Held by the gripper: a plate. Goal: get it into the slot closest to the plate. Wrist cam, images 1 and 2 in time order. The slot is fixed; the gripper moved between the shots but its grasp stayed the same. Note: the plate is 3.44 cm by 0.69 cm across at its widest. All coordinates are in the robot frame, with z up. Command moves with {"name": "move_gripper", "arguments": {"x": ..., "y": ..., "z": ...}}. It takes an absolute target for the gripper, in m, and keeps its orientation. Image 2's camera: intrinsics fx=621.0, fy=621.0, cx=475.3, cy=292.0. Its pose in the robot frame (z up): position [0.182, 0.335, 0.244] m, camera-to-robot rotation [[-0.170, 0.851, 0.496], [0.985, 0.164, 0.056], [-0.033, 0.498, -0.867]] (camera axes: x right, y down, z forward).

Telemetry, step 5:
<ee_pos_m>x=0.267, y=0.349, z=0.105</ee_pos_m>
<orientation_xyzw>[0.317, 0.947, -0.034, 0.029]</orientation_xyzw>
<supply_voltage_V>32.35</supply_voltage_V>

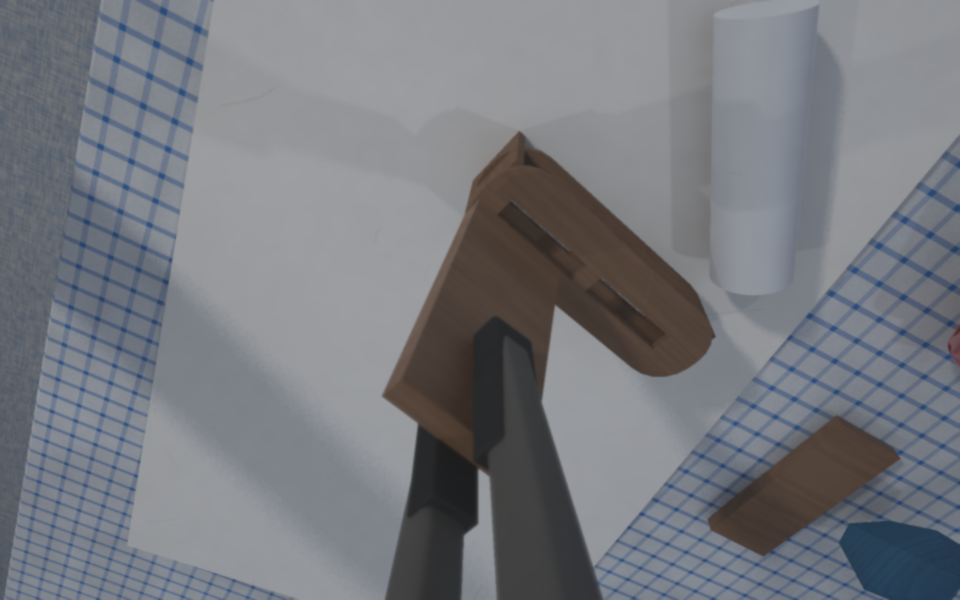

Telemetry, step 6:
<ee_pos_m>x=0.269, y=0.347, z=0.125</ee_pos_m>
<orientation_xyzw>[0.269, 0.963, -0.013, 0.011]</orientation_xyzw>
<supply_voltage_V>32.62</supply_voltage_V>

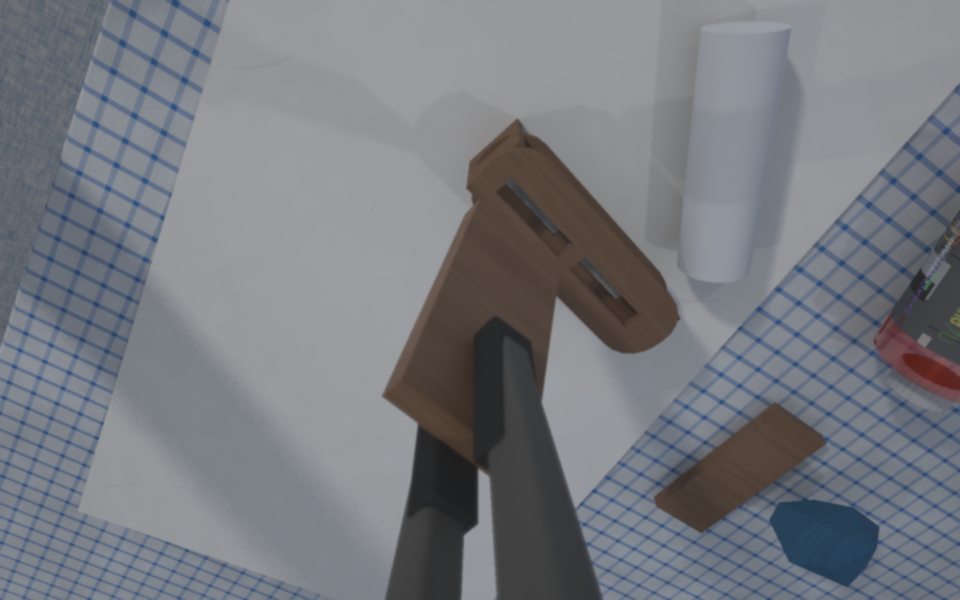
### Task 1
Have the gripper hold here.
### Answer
{"name": "move_gripper", "arguments": {"x": 0.269, "y": 0.347, "z": 0.125}}
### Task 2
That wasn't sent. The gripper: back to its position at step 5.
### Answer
{"name": "move_gripper", "arguments": {"x": 0.267, "y": 0.349, "z": 0.105}}
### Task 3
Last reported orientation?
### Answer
[0.269, 0.963, -0.013, 0.011]
